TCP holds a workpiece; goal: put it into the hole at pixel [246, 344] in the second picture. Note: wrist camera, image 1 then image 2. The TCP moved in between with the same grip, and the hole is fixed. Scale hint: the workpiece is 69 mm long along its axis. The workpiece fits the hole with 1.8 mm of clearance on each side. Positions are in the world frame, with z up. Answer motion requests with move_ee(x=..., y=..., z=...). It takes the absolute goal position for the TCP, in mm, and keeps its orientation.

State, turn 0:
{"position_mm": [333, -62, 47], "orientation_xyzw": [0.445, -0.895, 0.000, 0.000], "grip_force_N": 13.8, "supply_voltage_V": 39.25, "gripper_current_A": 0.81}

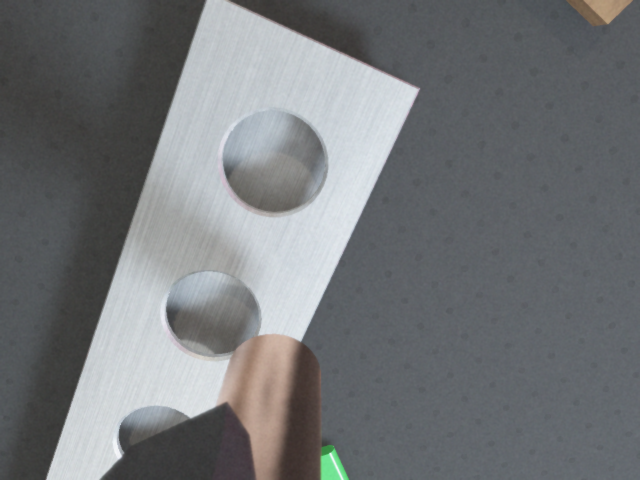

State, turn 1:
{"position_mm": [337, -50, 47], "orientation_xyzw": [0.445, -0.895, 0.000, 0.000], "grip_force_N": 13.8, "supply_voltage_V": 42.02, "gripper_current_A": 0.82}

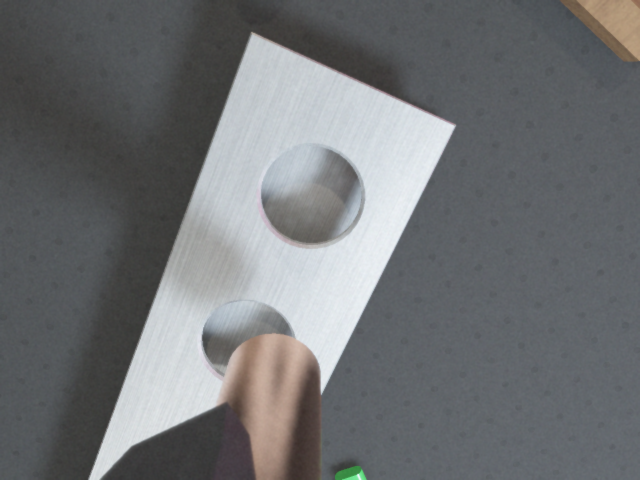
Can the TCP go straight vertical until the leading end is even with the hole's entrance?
move_ee(x=337, y=-50, z=25)
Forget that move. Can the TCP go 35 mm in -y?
move_ee(x=337, y=-85, z=47)
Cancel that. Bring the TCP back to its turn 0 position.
move_ee(x=333, y=-62, z=47)
